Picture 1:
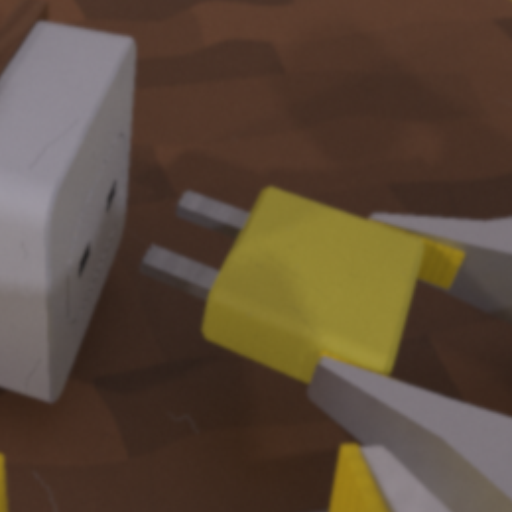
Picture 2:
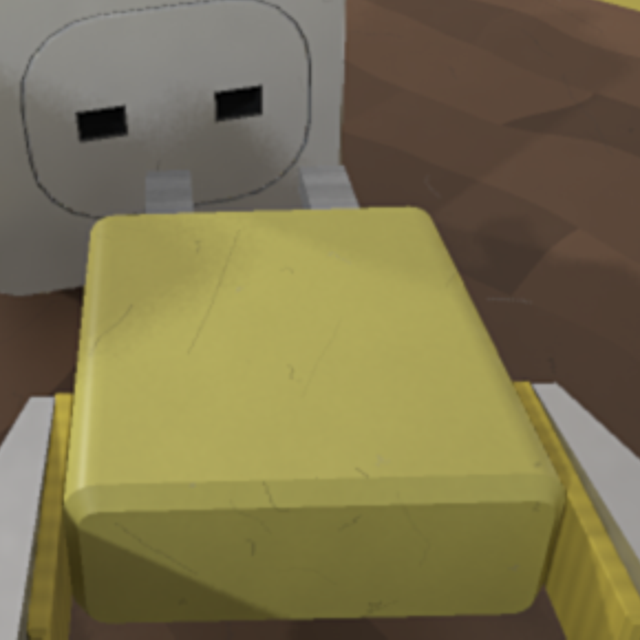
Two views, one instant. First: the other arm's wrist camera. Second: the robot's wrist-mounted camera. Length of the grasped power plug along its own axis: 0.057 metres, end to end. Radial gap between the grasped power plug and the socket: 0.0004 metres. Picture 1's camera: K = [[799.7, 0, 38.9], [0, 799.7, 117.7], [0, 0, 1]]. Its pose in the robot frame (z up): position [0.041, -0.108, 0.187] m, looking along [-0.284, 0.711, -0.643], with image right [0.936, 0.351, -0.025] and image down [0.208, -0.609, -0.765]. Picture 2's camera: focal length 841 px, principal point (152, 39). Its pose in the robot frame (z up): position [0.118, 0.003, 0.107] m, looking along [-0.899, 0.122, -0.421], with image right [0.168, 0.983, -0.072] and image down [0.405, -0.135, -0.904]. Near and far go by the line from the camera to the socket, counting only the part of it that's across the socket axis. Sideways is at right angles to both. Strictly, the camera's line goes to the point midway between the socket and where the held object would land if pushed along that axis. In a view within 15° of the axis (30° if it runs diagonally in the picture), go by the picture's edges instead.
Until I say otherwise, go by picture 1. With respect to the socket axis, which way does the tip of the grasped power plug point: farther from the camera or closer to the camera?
farther
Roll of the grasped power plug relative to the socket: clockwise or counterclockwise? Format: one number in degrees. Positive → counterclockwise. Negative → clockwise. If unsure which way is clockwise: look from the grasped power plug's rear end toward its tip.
-2.2
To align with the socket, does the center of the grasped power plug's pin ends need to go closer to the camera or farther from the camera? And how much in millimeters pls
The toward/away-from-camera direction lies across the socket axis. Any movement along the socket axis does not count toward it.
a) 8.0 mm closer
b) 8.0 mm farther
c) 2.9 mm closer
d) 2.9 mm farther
a
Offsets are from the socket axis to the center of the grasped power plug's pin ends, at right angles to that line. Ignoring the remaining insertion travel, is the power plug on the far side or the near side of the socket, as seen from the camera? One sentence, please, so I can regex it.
It is on the far side.
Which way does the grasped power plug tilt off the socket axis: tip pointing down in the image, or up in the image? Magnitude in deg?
up, 7.2 degrees
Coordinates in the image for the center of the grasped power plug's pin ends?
(163, 229)
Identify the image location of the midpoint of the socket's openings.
(98, 226)
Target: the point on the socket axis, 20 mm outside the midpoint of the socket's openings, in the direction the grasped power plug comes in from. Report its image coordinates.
(178, 247)
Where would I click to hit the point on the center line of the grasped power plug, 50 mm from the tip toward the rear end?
(369, 309)
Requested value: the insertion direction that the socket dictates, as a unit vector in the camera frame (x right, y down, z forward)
[-0.94, -0.21, 0.28]
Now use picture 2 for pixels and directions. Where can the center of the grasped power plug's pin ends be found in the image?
(244, 177)
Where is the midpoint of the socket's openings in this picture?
(171, 113)
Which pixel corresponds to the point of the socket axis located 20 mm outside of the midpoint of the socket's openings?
(198, 184)
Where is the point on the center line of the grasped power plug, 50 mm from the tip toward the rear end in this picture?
(299, 491)
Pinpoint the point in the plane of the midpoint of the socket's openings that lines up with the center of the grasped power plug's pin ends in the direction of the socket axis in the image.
(219, 127)
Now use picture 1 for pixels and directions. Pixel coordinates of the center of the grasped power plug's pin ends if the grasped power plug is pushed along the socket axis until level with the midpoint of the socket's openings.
(107, 215)
